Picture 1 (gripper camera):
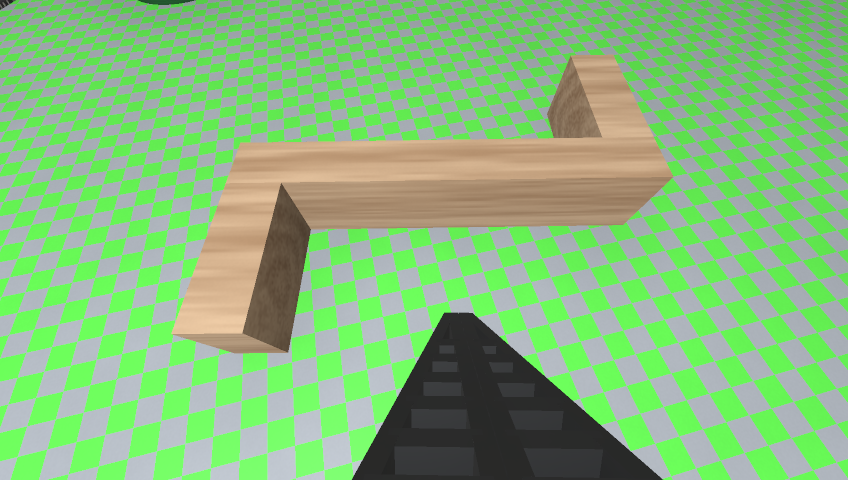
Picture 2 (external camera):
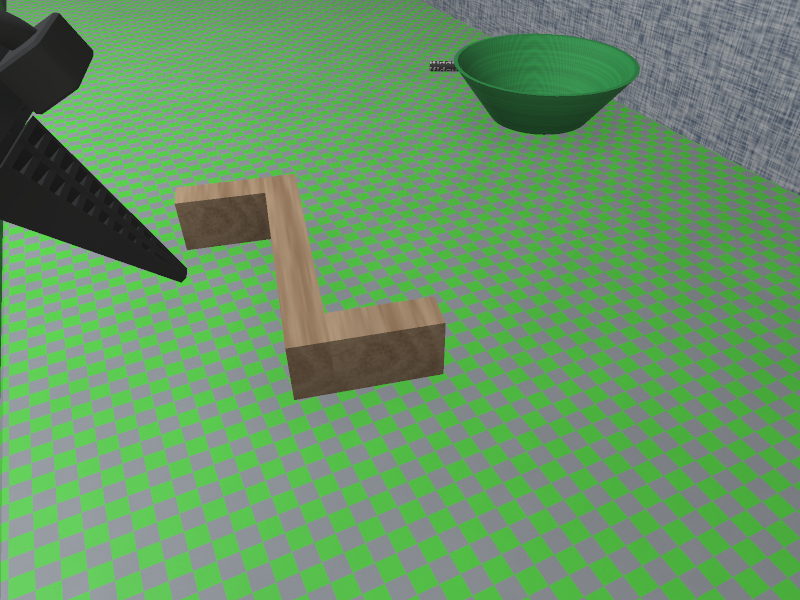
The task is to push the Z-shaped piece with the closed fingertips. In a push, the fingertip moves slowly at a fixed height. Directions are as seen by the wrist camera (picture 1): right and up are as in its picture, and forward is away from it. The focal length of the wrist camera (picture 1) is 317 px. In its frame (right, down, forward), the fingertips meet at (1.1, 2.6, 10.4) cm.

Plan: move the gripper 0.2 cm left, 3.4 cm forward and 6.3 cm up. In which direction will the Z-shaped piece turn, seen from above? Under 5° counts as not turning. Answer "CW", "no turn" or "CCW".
no turn

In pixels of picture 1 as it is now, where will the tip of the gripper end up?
(445, 154)

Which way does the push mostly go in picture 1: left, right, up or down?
up

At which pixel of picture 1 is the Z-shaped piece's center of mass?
(445, 186)

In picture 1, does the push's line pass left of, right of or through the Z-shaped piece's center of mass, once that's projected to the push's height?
Through it

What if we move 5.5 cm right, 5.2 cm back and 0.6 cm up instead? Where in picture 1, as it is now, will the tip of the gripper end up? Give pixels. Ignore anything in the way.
(830, 359)

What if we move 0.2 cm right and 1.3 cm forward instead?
(460, 310)

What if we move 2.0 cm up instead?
(458, 256)

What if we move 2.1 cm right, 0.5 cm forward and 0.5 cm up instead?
(516, 299)

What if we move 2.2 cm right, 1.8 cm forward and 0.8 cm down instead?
(509, 328)
